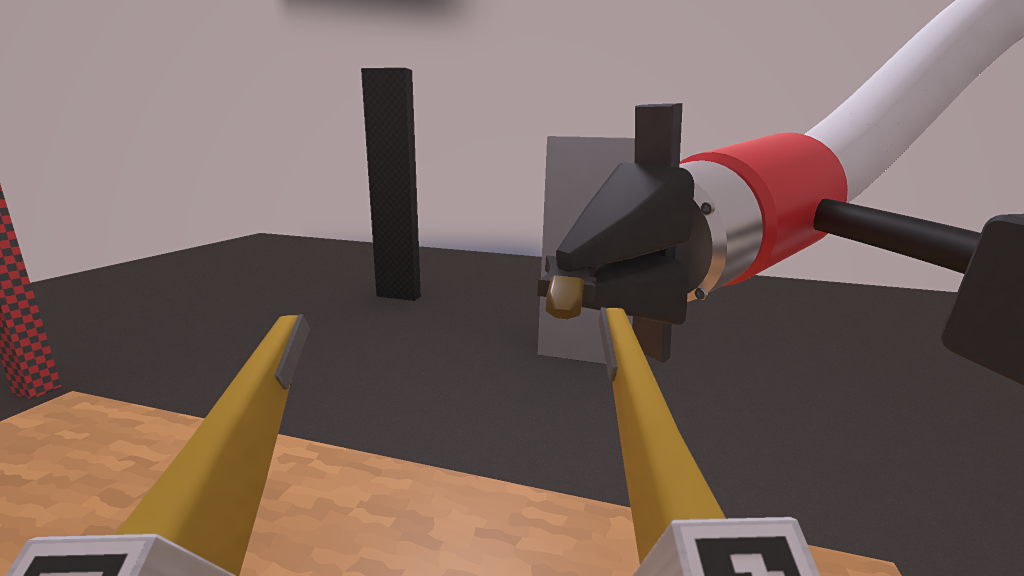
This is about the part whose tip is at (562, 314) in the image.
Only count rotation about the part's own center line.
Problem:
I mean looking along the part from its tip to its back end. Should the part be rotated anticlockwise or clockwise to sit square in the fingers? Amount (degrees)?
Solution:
anticlockwise, 8°
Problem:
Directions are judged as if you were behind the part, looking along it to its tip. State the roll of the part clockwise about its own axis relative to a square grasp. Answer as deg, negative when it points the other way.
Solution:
-8
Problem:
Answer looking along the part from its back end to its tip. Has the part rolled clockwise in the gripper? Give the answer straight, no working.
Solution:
no
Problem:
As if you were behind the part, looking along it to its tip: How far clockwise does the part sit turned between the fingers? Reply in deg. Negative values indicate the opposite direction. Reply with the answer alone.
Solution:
-8
